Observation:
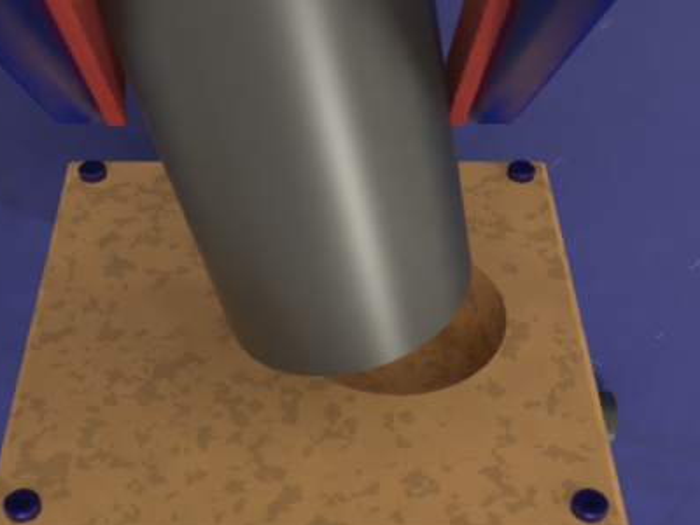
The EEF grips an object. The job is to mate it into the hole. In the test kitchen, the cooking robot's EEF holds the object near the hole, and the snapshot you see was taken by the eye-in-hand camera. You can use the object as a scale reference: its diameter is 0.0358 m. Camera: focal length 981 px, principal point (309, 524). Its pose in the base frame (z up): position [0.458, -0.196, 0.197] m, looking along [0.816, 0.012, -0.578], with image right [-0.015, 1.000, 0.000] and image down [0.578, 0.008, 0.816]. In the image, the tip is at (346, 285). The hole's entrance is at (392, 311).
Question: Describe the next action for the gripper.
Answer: Tilt the object's back end 14° to the right, pivoting on its tip. Move the object 7 mm to the right and 9 mm further from the camera. Then slide it straight in.
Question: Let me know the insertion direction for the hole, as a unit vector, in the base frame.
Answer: [1.00, 0.01, 0.00]
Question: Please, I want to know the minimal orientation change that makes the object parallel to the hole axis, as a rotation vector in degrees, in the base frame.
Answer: [0, 1, -14]
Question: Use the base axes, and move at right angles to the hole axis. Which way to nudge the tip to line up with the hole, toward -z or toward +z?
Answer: -z
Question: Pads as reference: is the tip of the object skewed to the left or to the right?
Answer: Right
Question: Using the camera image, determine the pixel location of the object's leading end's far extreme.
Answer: (353, 207)
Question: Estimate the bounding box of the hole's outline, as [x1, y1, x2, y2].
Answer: [279, 238, 506, 394]
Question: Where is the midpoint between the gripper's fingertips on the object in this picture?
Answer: (285, 94)
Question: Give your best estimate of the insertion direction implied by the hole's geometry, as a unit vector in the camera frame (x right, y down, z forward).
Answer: [0.00, 0.58, 0.82]
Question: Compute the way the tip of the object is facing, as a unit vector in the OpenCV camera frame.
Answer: [0.24, 0.58, 0.78]
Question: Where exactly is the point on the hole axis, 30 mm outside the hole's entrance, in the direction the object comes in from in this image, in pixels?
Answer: (407, 142)
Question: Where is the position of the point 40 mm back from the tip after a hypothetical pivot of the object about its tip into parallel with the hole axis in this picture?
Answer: (357, 4)
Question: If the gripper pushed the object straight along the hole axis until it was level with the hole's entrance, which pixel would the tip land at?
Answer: (344, 348)
